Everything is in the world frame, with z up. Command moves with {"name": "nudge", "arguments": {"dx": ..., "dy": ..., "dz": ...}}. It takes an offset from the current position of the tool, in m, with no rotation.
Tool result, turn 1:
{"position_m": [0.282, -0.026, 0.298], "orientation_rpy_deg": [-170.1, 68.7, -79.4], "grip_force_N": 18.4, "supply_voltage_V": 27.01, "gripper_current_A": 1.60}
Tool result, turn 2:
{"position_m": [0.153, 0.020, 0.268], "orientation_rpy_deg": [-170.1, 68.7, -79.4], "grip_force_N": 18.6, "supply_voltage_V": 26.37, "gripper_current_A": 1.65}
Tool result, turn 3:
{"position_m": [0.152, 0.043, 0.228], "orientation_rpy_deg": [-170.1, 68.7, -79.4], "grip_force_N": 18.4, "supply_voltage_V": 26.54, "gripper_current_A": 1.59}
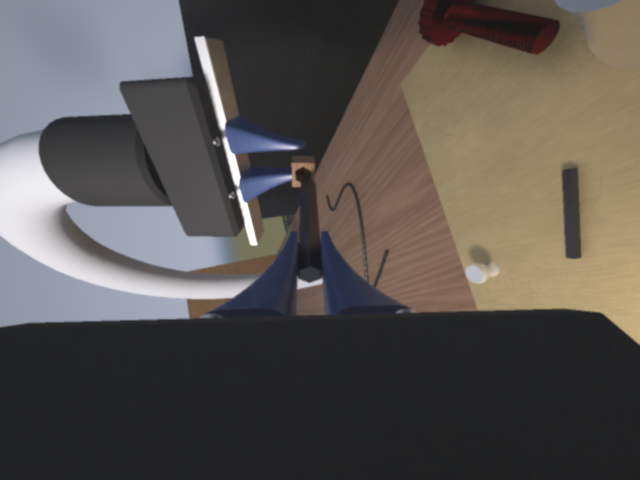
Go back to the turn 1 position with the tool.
{"name": "nudge", "arguments": {"dx": 0.130, "dy": -0.069, "dz": 0.070}}
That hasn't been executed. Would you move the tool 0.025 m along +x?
{"name": "nudge", "arguments": {"dx": 0.025, "dy": 0.000, "dz": 0.000}}
